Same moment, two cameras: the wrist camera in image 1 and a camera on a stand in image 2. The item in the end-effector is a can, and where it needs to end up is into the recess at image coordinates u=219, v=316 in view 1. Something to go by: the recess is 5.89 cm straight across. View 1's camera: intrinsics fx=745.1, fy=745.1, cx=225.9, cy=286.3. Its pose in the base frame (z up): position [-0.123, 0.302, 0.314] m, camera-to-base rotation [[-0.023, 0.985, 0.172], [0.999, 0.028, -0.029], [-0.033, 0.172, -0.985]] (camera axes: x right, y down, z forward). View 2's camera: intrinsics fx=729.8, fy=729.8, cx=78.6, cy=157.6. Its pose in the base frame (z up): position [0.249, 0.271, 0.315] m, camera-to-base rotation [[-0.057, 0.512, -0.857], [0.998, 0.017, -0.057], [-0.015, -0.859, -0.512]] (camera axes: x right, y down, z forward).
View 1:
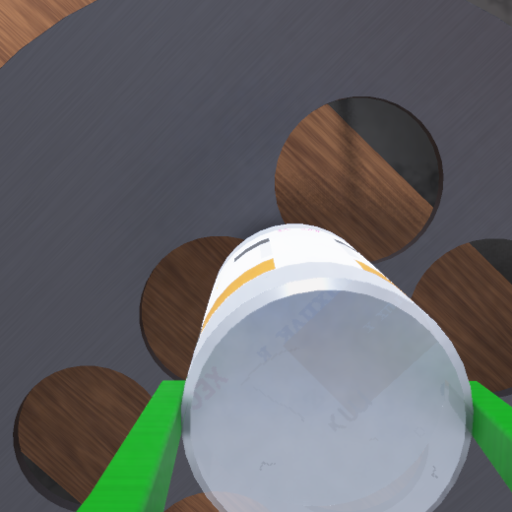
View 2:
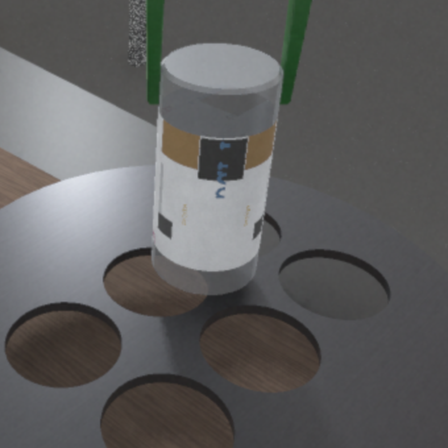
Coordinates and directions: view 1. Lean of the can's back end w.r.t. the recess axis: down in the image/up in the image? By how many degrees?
0°

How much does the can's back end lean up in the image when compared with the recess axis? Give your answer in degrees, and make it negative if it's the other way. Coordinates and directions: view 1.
0

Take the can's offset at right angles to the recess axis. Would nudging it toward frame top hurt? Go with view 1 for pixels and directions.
Yes
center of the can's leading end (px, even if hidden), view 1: x=293, y=304
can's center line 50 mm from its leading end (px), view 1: x=302, y=339
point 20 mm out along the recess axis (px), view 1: x=217, y=329
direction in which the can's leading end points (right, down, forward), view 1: [0.03, -0.17, 0.98]
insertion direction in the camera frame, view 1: [0.03, -0.17, 0.98]
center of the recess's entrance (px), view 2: x=155, y=279
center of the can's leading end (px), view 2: x=203, y=263
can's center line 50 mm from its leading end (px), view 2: x=210, y=187
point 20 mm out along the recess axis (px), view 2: x=157, y=251
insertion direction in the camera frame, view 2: [0.01, 0.86, 0.51]
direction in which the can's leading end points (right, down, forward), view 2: [0.01, 0.86, 0.51]
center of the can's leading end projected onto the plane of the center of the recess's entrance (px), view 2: x=202, y=273
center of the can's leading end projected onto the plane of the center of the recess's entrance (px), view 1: x=292, y=300
